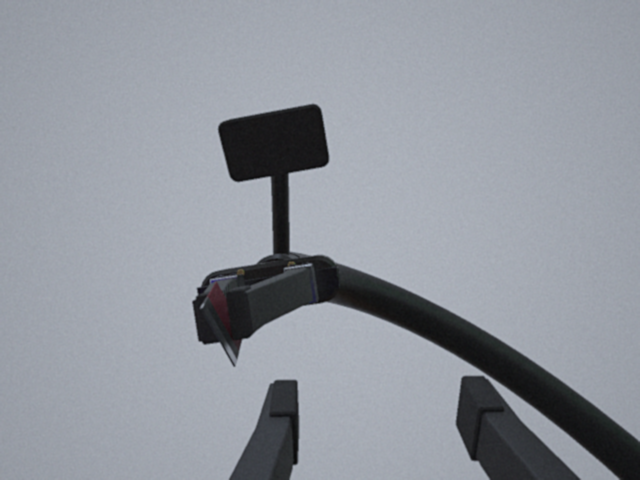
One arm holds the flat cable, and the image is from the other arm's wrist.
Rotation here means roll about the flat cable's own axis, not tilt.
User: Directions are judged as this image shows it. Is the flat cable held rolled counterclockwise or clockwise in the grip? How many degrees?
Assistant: 15 deg counterclockwise
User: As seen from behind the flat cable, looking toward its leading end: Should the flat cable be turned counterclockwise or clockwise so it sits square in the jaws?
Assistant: Counterclockwise
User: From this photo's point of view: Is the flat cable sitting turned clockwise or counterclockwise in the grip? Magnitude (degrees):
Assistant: 15 deg counterclockwise
